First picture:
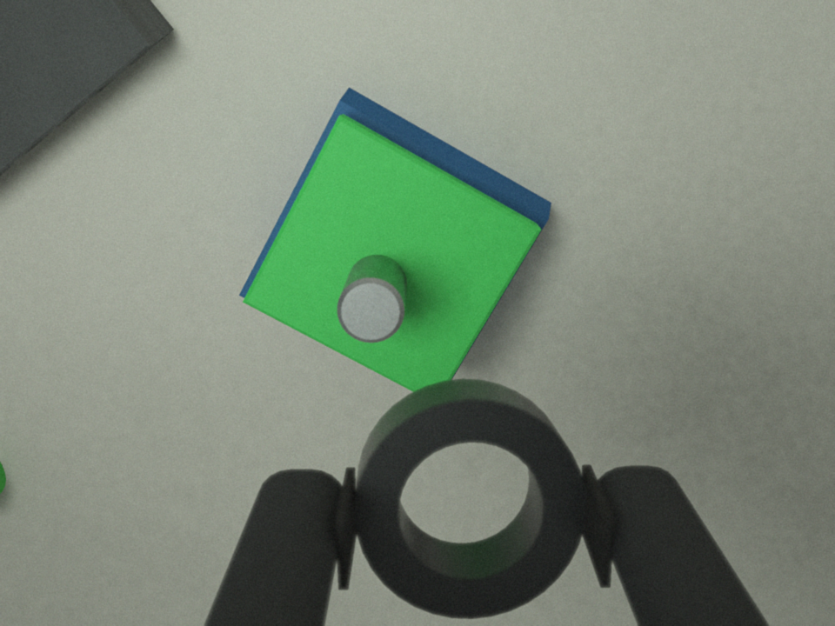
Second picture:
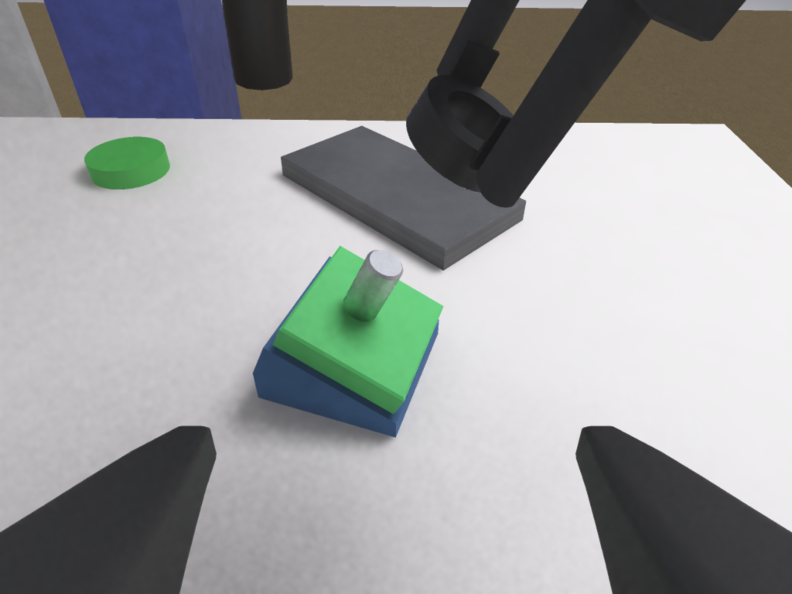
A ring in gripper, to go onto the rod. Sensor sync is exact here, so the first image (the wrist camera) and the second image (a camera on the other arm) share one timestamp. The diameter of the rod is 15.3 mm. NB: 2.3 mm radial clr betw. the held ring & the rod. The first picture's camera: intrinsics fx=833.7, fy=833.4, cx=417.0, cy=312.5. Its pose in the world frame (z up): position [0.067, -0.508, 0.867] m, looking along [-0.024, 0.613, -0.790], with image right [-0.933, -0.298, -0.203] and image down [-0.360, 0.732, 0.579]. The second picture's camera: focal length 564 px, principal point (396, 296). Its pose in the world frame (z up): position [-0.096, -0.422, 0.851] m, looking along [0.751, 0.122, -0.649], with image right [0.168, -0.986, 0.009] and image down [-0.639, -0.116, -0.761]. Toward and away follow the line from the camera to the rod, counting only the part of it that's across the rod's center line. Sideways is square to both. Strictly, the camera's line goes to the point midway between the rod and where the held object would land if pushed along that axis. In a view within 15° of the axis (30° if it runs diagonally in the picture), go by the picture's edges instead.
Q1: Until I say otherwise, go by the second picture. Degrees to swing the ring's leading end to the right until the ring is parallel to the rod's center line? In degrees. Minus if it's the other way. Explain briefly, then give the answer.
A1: Leading end at (456, 149)
10 mm back along its center line: (477, 121)
If it were straight, that would be at (474, 119)
The difference has a component of 4.0 px to the right
At about 3.84 px/mm, that's 4.0 / 3.84 = 1.0 mm
Its rear end leans asin(1.0 / 10) = 6° that way, so its leading end points to the left
So: 6

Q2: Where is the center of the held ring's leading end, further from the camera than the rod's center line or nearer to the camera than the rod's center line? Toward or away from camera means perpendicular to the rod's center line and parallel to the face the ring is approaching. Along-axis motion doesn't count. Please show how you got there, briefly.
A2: The second picture: leading end at (456, 149), rod at (385, 262)
The first picture: leading end at (463, 481), rod at (370, 311)
Let g be the gap along the axis, d the offset away from the second picture's camera, and s the offset to the right in the second picture
s ≈ 1.2 mm
In the second picture it looks 36.4 mm out along the axis: 0.75 g + 0.66 d = 36.4
In the first picture it looks 19.5 mm across the axis (right is positive): -0.97 d + 0.26 s = 19.5
Solving: g = 65.9 mm, d = -19.8 mm
So: nearer
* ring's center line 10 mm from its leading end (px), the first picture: (470, 508)
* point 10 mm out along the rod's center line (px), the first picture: (367, 324)
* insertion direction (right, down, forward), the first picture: [0.01, -0.26, 0.96]
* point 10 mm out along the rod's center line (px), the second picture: (396, 245)
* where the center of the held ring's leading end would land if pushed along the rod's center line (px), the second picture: (370, 296)
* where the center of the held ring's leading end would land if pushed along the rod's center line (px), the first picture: (450, 348)

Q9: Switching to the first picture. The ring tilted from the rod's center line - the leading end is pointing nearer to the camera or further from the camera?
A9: further

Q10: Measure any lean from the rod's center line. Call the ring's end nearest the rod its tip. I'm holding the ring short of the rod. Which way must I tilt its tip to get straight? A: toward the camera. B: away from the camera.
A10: A
